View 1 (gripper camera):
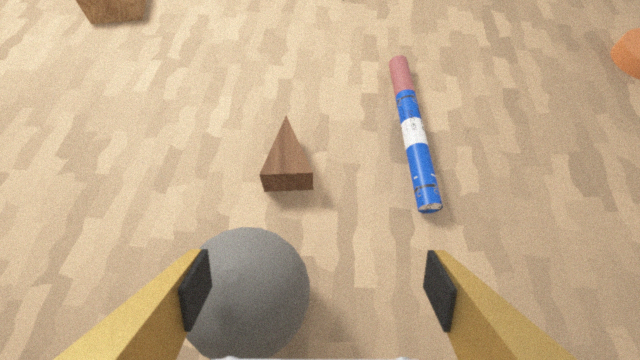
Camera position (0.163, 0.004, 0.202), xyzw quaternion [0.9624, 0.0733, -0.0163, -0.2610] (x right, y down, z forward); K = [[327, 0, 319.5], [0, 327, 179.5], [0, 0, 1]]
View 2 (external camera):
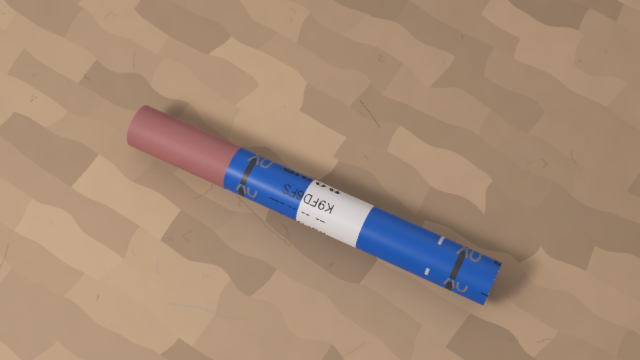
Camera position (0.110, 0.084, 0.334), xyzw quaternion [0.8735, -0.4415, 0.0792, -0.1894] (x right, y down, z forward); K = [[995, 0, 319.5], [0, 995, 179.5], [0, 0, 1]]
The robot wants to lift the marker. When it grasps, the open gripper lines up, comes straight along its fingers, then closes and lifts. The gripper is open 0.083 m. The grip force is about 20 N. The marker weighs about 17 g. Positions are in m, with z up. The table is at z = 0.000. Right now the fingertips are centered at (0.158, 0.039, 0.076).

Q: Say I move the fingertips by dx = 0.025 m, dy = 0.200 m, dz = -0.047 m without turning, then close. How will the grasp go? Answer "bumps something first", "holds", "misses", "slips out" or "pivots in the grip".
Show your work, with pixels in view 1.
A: Open fingertips: (334, 44) and (437, 45)
Their height above the table: 0.029 m
Way in: clear.
Between the pads: nothing. They close 0.008 m to the side of it.
Answer: misses
